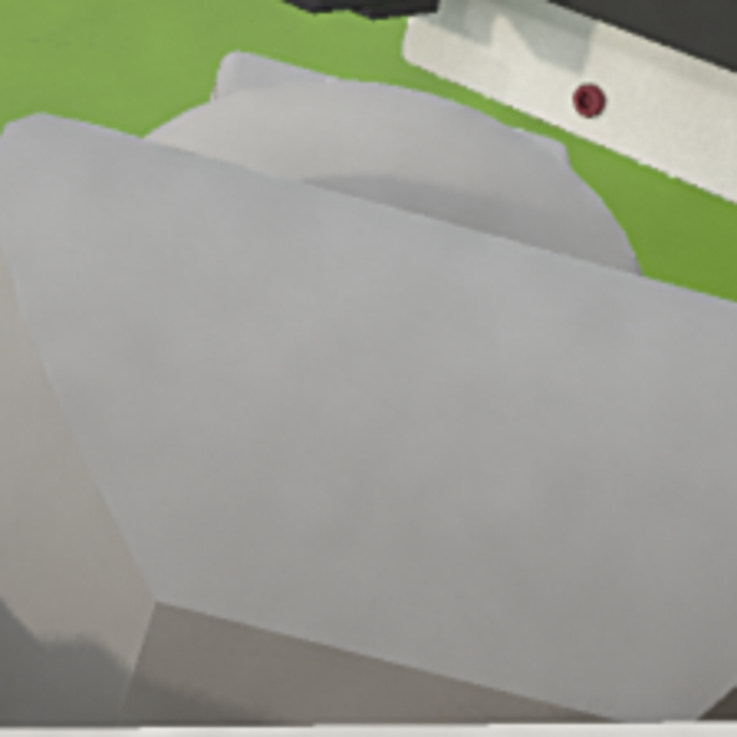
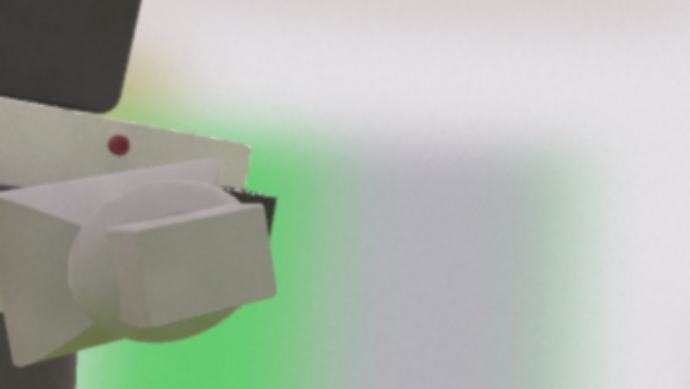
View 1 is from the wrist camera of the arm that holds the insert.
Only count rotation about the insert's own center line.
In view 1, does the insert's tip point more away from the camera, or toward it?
away

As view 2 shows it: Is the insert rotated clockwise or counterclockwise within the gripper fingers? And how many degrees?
counterclockwise, 18°

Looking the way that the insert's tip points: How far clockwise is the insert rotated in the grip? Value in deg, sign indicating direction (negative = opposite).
18

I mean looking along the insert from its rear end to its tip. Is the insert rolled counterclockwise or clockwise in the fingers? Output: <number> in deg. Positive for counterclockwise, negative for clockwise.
-18

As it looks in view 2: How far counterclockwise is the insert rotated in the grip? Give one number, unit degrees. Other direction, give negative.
18
